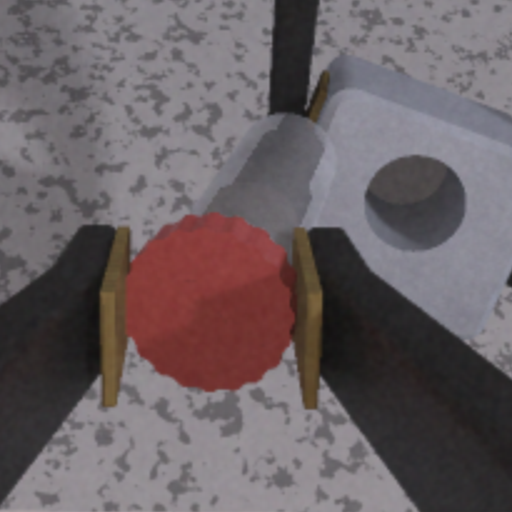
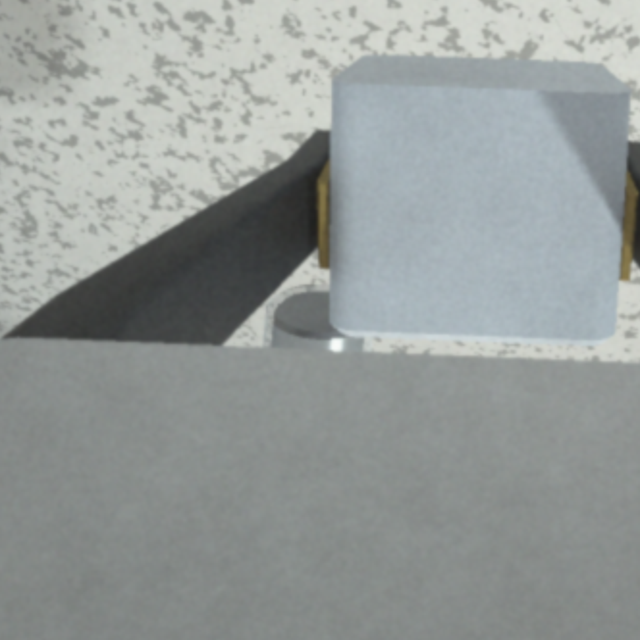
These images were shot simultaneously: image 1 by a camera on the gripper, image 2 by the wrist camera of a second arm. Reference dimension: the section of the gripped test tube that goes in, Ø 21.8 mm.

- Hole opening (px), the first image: [414, 203]
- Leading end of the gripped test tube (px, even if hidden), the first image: [287, 159]
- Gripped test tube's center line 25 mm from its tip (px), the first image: [267, 196]
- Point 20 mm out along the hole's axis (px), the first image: [423, 233]
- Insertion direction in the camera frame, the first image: [0.09, -0.27, 0.96]
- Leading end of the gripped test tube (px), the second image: [321, 306]
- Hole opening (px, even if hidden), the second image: [471, 303]
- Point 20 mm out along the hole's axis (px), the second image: [468, 396]
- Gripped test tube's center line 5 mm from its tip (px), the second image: [319, 329]
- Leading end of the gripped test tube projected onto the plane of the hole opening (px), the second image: [321, 296]
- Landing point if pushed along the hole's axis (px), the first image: [287, 157]
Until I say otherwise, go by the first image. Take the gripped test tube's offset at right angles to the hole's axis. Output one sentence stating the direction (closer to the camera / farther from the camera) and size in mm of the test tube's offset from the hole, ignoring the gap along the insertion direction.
The test tube is 13.5 mm closer to the camera.
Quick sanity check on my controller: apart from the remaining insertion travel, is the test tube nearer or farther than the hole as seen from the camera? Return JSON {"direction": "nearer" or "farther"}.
{"direction": "nearer"}
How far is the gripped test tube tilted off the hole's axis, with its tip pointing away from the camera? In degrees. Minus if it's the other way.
-1
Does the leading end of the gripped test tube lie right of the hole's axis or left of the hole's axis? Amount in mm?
26.9 mm left
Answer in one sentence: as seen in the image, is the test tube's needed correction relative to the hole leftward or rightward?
Its needed correction is rightward.
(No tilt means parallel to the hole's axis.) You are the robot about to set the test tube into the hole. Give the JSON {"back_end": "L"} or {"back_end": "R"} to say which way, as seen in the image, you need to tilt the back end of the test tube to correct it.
{"back_end": "R"}
